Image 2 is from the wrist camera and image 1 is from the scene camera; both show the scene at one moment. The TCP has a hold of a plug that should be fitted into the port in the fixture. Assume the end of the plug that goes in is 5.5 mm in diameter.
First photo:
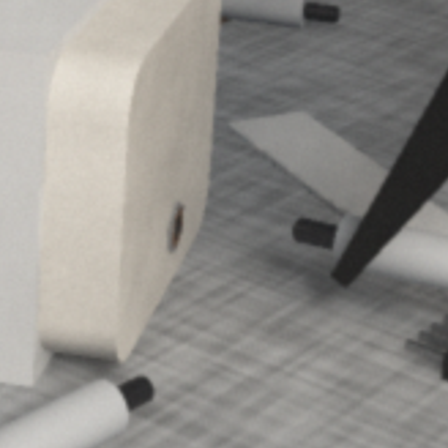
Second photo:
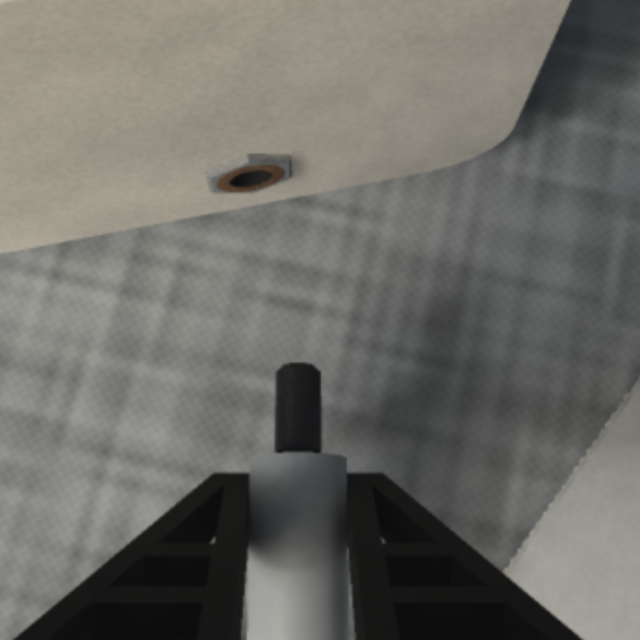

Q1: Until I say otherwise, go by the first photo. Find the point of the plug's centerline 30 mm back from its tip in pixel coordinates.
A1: (426, 258)
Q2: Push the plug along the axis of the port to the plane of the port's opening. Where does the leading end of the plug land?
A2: (179, 212)
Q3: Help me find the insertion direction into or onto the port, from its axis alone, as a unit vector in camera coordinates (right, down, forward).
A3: [-0.99, -0.12, 0.10]
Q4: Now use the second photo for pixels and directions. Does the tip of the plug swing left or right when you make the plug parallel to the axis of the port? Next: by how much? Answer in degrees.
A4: Left, 11°
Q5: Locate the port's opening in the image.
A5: (250, 178)
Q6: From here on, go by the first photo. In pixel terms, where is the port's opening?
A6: (177, 227)
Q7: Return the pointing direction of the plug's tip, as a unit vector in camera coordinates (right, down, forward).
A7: [-0.94, -0.17, 0.29]
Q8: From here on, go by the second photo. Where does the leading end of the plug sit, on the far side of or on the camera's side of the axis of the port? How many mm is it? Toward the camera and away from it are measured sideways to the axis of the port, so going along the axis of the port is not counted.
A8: Camera's side, 3 mm
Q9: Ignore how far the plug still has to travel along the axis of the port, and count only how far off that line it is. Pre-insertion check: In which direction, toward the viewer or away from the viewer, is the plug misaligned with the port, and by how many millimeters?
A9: Toward the viewer, 3 mm
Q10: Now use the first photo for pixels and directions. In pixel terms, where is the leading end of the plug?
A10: (295, 228)
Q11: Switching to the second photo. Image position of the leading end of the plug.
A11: (298, 365)
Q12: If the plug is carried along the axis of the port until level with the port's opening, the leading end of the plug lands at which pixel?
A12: (257, 168)
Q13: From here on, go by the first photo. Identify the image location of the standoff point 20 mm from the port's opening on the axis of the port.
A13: (267, 240)
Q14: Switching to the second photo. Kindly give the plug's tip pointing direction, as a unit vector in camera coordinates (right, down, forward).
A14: [0.00, -0.95, 0.31]
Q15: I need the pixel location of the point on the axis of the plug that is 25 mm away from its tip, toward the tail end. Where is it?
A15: (298, 583)
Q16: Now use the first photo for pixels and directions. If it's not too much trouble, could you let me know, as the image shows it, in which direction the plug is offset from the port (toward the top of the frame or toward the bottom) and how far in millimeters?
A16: Toward the top of the frame, 3 mm
